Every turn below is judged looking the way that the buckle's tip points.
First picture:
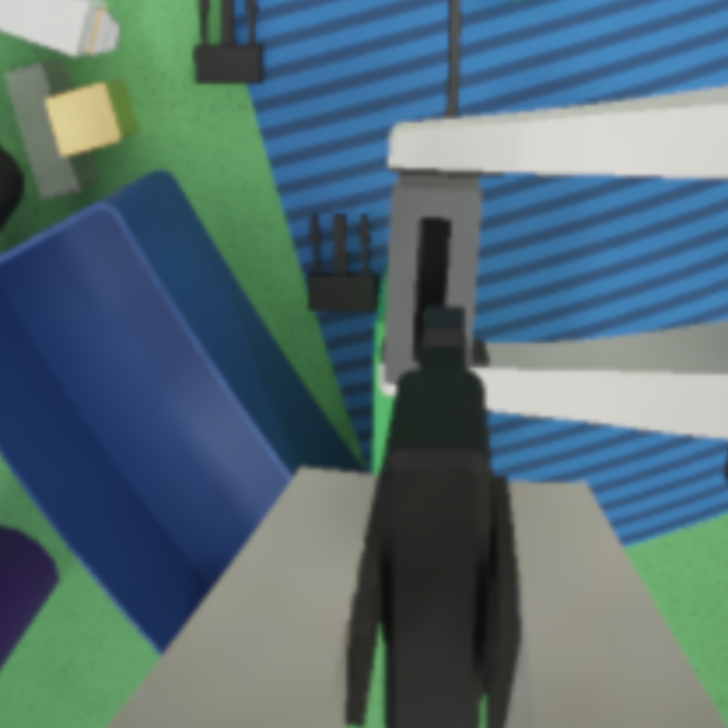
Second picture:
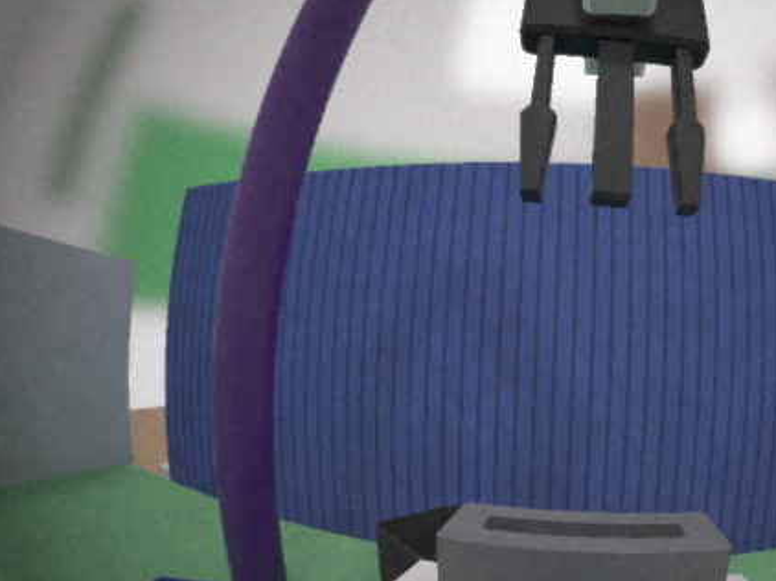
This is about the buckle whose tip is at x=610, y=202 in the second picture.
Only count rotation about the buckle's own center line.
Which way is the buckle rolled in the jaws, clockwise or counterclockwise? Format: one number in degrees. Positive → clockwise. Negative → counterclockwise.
-3
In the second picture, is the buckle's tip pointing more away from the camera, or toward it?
Toward
